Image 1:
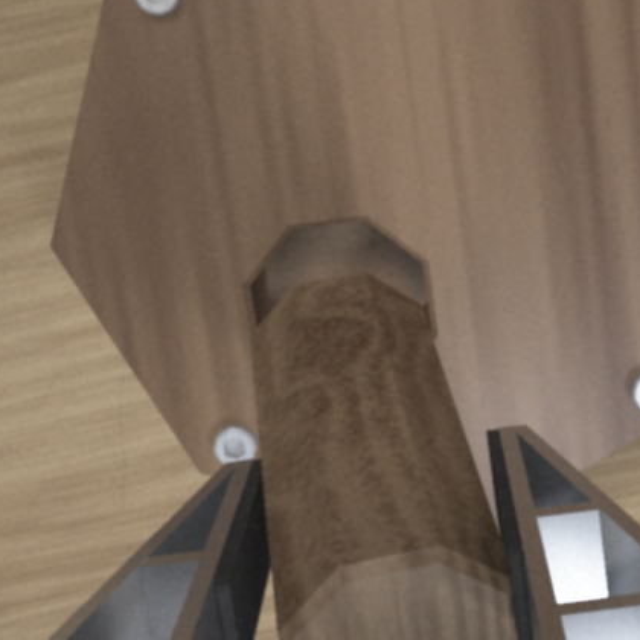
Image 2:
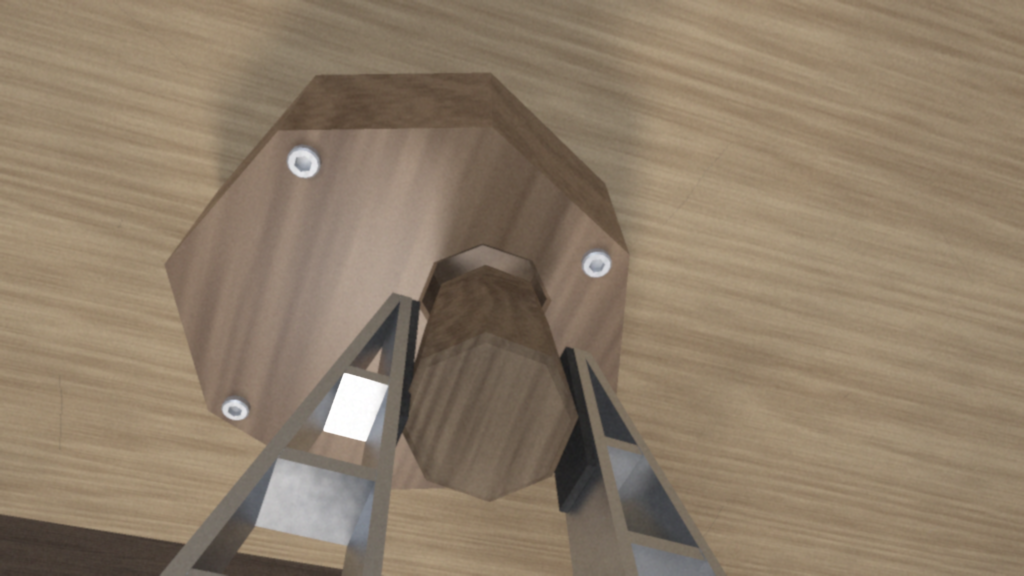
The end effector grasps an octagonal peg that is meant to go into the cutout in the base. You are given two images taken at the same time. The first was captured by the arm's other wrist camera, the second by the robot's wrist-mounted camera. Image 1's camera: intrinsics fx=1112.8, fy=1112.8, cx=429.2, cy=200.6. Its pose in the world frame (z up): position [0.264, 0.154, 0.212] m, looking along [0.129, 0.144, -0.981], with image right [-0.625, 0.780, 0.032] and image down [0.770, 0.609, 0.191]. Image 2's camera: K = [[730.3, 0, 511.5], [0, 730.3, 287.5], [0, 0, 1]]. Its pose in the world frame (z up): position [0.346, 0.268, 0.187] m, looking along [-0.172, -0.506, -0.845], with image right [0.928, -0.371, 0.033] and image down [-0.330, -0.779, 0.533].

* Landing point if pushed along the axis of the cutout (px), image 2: [486, 296]
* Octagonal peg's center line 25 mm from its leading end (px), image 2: [487, 358]

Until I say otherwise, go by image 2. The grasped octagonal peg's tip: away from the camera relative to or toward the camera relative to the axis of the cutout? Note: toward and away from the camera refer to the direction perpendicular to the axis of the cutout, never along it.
Toward

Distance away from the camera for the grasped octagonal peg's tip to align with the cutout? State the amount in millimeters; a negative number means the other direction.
2
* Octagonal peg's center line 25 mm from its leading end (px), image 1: [363, 455]
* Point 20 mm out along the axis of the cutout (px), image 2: [484, 353]

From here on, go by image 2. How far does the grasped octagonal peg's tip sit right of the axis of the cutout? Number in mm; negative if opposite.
1
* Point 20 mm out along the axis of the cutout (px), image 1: [334, 350]
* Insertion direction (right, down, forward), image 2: [-0.03, -0.53, 0.85]
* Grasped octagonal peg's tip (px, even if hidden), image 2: [487, 323]

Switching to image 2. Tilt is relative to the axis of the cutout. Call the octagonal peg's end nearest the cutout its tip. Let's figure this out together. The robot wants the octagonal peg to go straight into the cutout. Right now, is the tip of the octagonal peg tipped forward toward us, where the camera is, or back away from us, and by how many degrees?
Back away from us, 19.7 degrees.
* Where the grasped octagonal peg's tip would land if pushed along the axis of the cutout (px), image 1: [343, 321]
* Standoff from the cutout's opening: 12 mm
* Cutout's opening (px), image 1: [341, 310]
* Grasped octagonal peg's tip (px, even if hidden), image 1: [339, 344]
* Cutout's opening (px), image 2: [484, 302]

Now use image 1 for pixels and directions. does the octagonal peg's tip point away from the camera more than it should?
no

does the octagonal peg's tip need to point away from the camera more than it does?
yes
